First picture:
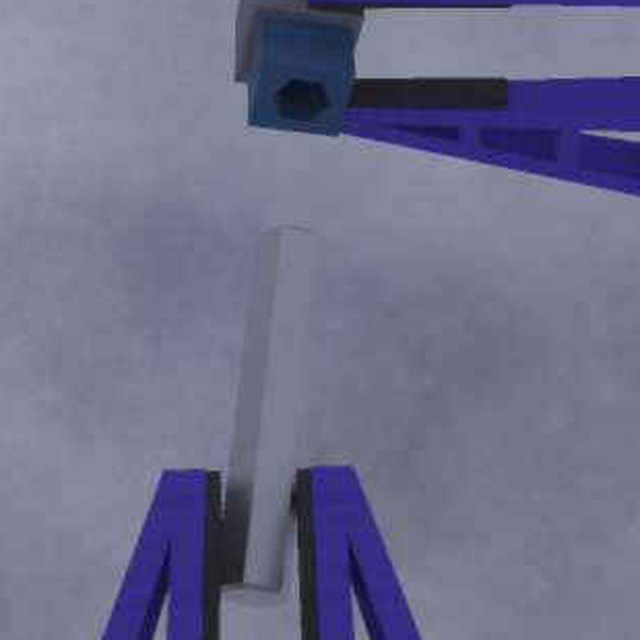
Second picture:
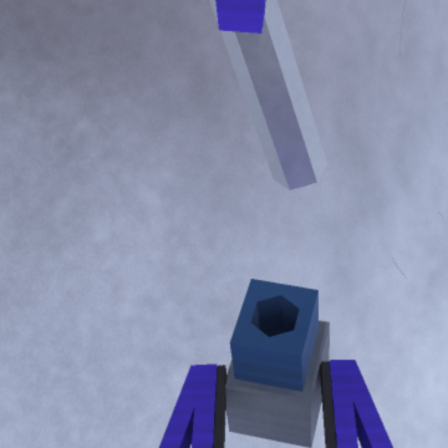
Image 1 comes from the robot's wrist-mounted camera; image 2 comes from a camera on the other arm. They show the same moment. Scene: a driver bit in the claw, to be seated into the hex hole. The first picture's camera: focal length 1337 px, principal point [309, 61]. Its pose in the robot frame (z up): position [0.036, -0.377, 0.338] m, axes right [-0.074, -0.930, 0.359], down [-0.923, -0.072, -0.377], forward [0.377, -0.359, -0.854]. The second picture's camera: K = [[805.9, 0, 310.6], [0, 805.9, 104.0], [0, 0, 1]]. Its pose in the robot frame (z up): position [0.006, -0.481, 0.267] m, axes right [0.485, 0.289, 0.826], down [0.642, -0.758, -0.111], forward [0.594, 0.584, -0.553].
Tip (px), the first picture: [288, 238]
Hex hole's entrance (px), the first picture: [301, 100]
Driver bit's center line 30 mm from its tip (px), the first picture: [259, 518]
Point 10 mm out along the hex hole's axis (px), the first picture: [304, 155]
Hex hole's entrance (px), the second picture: [275, 315]
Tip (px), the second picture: [301, 174]
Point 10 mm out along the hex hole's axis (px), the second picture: [272, 273]
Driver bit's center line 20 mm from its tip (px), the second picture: [257, 41]
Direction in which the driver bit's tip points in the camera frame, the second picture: [0.25, 0.81, 0.53]
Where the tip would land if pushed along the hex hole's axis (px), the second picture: [304, 302]
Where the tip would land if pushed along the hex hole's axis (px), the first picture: [282, 74]
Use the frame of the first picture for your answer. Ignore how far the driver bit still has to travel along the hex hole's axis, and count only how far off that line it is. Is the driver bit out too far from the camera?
No
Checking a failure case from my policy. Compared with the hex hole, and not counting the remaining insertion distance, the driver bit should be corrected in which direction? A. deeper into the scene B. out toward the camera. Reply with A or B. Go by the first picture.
A
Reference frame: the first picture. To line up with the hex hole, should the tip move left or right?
Right
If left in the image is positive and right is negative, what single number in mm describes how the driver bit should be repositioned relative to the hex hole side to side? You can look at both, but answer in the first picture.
-2.2 mm
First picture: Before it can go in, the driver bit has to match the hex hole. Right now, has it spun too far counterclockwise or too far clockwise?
clockwise
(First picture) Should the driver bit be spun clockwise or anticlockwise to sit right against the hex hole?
anticlockwise
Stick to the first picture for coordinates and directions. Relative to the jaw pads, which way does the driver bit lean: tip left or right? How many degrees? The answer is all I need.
Right, 7°
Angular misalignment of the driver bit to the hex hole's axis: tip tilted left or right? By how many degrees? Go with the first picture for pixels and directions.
Right, 7°
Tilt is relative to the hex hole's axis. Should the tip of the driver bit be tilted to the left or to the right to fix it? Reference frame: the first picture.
The tip should be tilted to the left.
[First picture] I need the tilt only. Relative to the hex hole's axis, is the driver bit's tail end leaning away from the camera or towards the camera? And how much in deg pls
Away, 14°
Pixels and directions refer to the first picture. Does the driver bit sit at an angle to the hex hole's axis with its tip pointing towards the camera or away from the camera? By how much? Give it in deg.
Towards, 14°
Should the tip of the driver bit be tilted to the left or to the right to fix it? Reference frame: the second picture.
The tip should be tilted to the left.
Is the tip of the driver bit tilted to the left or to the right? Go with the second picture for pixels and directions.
The tip is tilted to the right.
